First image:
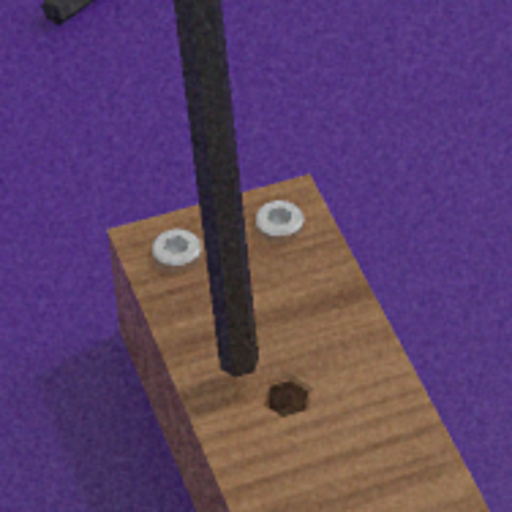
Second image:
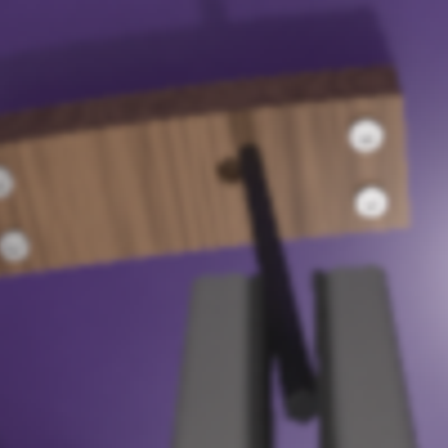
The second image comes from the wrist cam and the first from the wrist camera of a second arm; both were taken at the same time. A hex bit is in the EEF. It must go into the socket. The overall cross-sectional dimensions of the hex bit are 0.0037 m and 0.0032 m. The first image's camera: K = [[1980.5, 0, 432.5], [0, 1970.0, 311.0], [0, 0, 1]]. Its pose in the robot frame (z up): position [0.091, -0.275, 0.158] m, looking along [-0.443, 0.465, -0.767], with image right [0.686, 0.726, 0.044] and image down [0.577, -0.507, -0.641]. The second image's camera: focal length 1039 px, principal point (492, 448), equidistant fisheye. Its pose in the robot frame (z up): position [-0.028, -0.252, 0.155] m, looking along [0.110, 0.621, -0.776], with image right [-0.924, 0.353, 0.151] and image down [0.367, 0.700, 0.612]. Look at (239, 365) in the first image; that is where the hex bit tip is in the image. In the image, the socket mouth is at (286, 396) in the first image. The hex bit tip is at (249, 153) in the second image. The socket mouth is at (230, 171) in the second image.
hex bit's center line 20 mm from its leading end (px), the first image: (220, 196)
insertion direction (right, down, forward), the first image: [-0.04, 0.64, 0.77]
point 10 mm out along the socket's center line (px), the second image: (225, 199)
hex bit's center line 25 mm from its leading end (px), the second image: (263, 225)
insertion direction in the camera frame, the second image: [-0.15, -0.61, 0.78]
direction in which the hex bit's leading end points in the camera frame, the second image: [-0.27, -0.59, 0.76]
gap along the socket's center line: 2.2 mm
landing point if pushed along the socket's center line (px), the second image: (250, 147)
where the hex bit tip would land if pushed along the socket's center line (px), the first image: (240, 379)
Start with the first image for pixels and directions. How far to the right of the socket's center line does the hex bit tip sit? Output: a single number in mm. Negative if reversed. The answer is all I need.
-4.1
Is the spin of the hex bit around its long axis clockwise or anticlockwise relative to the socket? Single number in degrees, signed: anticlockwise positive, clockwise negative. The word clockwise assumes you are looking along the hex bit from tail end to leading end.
-3
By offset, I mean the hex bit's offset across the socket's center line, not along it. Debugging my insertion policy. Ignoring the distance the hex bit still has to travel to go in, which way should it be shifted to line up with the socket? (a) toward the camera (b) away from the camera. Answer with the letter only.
a
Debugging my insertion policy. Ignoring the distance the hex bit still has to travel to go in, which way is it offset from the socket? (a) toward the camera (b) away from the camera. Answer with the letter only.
b
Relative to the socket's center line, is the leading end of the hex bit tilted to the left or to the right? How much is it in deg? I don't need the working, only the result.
3° right
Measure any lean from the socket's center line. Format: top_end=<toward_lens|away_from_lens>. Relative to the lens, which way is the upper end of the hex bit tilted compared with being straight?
top_end=away_from_lens
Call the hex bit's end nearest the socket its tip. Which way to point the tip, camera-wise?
Away from the camera.
